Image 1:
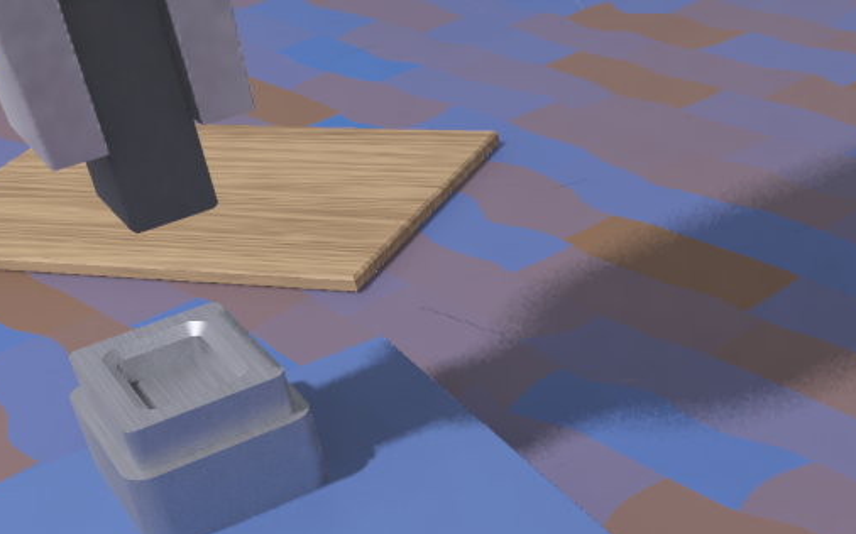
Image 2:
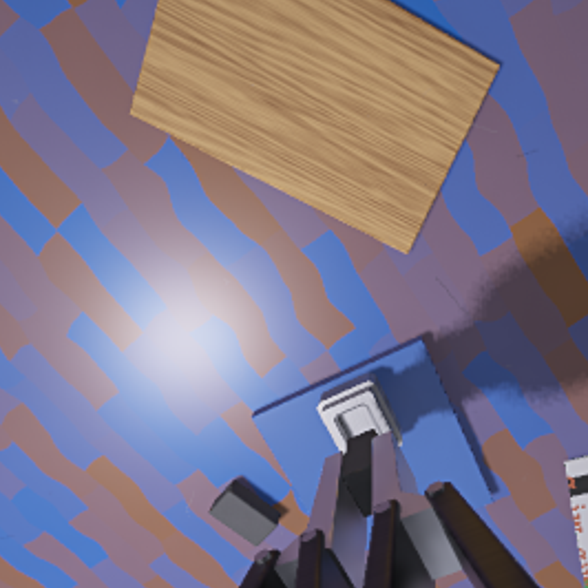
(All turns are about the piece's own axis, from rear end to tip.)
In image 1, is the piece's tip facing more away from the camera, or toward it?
Away
